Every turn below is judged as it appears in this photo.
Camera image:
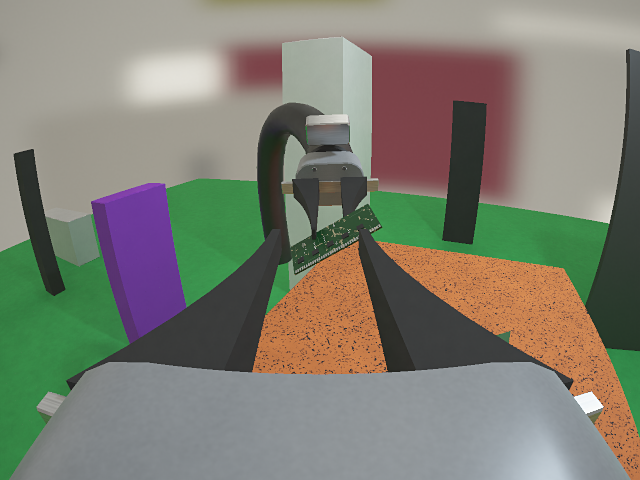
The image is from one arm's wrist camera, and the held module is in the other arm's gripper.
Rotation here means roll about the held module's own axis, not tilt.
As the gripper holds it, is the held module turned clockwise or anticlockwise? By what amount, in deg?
27° anticlockwise
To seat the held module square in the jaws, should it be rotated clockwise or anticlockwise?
Clockwise
